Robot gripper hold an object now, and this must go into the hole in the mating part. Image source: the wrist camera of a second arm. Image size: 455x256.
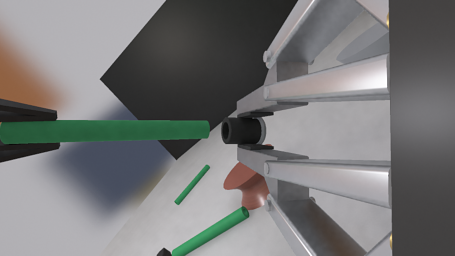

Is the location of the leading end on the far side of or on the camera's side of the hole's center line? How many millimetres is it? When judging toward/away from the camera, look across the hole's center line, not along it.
Camera's side, 1.3 mm

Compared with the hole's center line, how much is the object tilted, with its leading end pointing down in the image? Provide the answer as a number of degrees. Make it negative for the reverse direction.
-1

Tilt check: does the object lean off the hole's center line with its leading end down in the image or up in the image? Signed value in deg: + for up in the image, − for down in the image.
1

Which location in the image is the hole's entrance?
(225, 130)

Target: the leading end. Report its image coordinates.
(206, 129)

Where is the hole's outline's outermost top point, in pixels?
(225, 121)

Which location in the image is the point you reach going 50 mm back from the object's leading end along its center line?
(114, 130)

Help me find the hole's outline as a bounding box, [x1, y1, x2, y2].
[222, 121, 228, 139]

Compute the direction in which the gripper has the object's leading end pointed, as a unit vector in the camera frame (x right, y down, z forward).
[0.91, -0.01, 0.41]

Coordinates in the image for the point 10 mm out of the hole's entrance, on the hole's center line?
(210, 130)

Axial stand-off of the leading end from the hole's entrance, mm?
12.7 mm

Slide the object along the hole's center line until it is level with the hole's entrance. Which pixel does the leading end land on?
(226, 129)
